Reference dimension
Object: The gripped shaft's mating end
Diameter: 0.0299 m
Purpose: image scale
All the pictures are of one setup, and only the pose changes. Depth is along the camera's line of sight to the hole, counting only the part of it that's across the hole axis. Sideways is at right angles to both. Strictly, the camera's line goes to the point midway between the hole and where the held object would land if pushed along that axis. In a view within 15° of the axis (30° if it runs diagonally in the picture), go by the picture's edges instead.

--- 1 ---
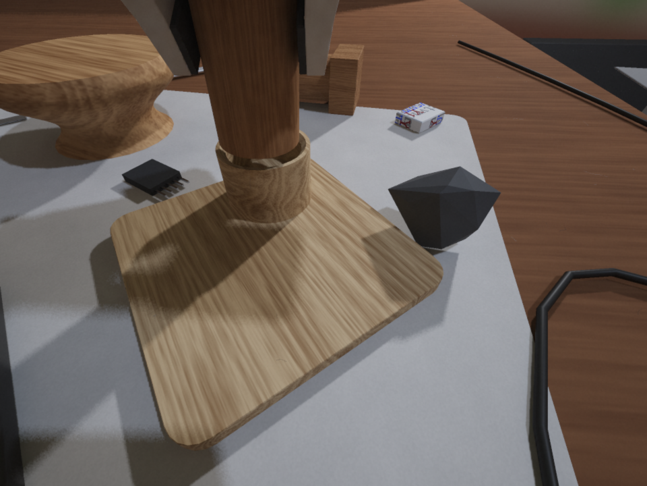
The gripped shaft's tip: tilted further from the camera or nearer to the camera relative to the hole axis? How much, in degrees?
Further, 1 degree
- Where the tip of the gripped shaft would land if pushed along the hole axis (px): (261, 151)
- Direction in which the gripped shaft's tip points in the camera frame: [-0.04, 0.68, 0.73]
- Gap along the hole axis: 5.5 mm

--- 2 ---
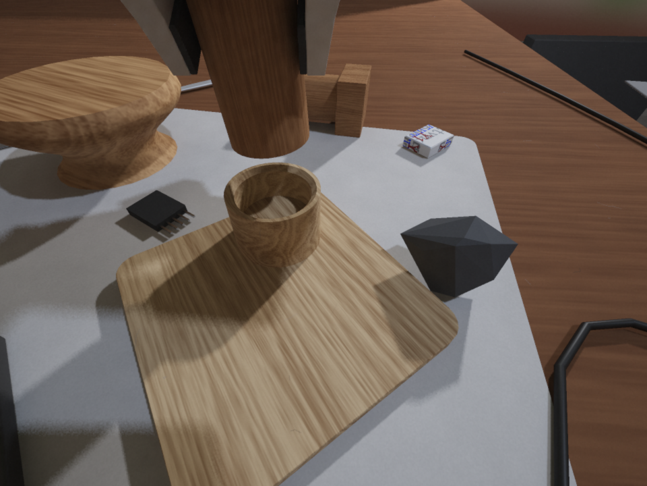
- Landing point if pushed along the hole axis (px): (274, 172)
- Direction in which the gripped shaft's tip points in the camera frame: [0.07, 0.66, 0.74]
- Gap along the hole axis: 15.8 mm

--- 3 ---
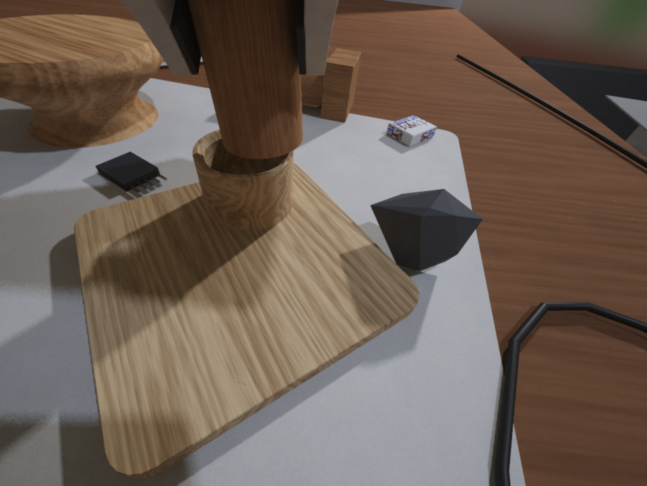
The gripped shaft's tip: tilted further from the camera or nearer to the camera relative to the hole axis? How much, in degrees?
Nearer, 1 degree
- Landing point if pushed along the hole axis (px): (264, 149)
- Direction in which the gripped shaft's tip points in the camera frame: [0.00, 0.68, 0.73]
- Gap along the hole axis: 4.6 mm

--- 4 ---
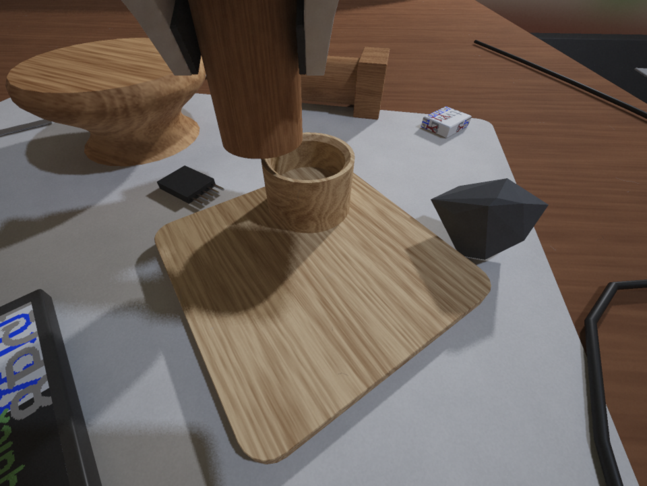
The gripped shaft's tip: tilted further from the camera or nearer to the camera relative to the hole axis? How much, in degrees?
Nearer, 2 degrees
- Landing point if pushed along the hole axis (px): (265, 159)
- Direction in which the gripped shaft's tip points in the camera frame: [0.00, 0.70, 0.71]
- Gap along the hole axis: 8.7 mm

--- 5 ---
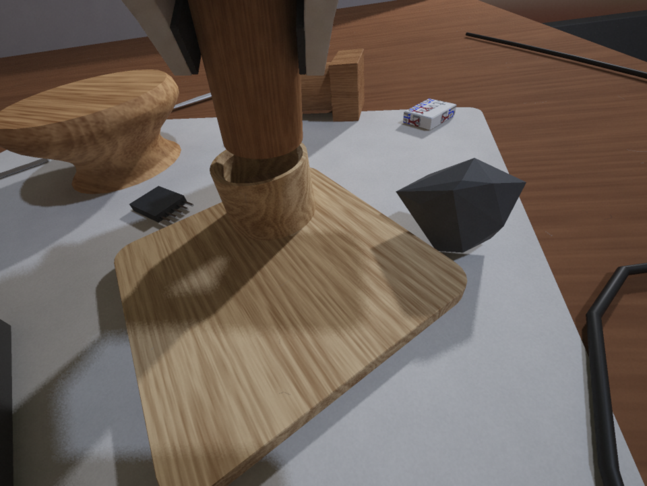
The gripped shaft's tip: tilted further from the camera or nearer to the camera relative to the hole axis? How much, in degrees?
Further, 4 degrees
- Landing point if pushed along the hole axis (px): (267, 153)
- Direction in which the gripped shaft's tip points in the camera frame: [0.00, 0.68, 0.73]
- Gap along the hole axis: 6.2 mm

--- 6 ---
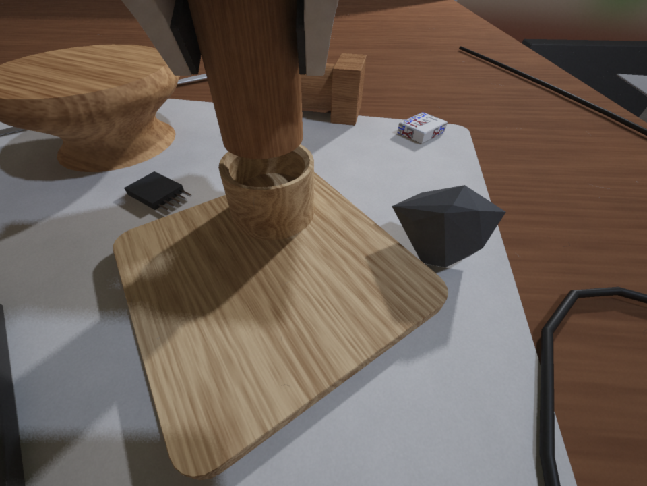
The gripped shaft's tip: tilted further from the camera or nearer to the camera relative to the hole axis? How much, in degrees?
0 degrees
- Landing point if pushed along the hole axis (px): (266, 161)
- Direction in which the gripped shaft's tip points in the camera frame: [0.00, 0.68, 0.73]
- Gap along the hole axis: 10.0 mm

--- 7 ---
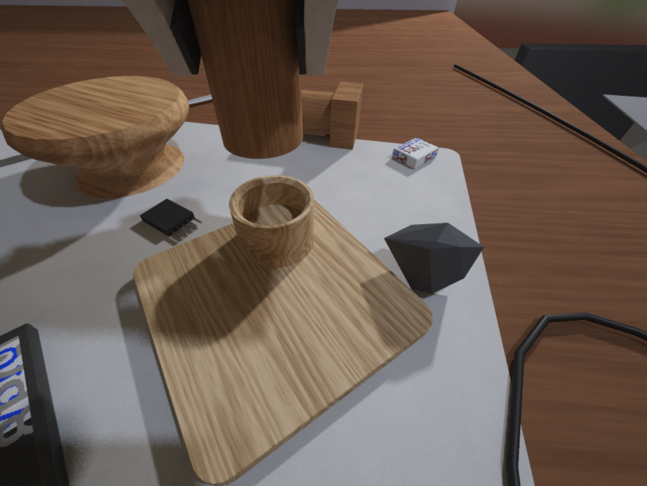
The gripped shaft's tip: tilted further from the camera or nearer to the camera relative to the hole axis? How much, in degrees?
0 degrees
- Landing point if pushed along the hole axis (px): (271, 198)
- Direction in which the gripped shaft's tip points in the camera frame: [0.00, 0.68, 0.73]
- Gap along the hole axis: 28.9 mm

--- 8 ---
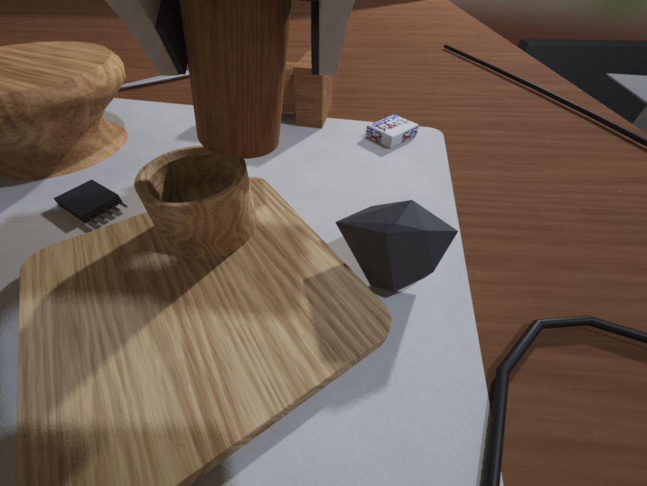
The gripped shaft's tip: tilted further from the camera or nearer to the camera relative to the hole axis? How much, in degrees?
Further, 5 degrees
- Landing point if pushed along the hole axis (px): (242, 149)
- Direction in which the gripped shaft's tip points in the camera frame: [-0.17, 0.66, 0.73]
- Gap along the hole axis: 5.4 mm
